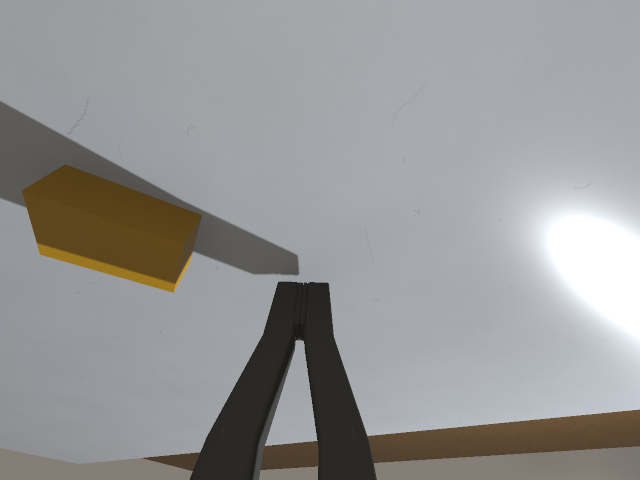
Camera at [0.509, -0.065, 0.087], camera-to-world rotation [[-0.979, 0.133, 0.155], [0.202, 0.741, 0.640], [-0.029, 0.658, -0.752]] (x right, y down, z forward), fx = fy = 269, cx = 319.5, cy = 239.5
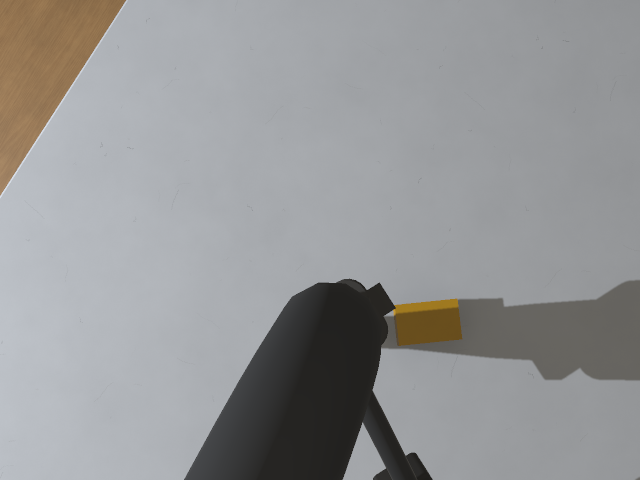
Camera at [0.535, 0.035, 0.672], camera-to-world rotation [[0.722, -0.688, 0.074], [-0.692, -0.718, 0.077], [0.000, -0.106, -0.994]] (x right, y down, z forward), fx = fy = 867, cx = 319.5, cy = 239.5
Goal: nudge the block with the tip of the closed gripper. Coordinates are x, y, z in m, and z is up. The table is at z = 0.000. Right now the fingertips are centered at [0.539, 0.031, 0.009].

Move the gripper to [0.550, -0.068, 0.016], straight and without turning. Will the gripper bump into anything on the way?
No

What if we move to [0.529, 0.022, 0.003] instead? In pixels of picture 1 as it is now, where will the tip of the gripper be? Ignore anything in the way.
[320, 267]

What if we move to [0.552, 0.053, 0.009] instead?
[290, 320]
